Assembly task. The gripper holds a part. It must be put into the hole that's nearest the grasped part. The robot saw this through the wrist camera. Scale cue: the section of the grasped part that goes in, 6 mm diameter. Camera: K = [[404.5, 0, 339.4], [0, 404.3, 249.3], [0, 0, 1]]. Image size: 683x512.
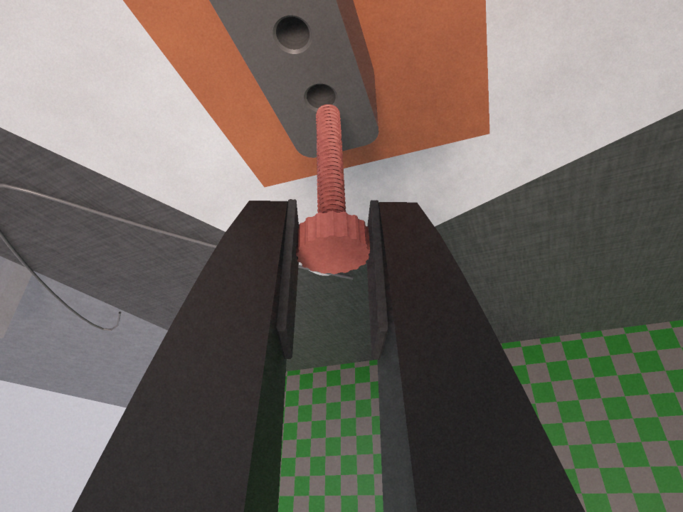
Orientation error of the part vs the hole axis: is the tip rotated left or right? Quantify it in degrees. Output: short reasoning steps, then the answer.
Tip at [328, 113]
30 mm back along its center line: [331, 211]
If it were straight, that would be at [326, 211]
The difference has a component of 5.6 px right
At about 4.86 px/mm, that's 5.6 / 4.86 = 1.2 mm
Its rear end leans asin(1.2 / 30) = 2° that way, so its tip points left
Final answer: left, 2 degrees

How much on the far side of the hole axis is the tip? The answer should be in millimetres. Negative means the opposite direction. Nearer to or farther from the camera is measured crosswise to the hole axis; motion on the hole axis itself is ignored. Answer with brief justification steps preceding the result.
Tip at [328, 113], hole at [320, 98]
Gap along the axis ≈ 7.3 mm
Pushed straight in, it lands at [328, 94]
Its miss has a component of 4.6 px towards the camera
Scale that way ≈ 3.32 px/mm
Offset = 4.6 / 3.32 = 1.4 mm
Final answer: -1.4

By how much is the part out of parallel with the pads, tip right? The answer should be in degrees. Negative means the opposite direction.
-2
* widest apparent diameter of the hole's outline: 29 px
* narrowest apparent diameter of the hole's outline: 24 px
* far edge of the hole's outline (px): [320, 110]
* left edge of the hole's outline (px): [306, 97]
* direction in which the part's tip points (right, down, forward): [-0.04, -0.85, 0.53]
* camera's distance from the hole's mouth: 11.1 cm
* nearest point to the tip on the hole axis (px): [320, 117]
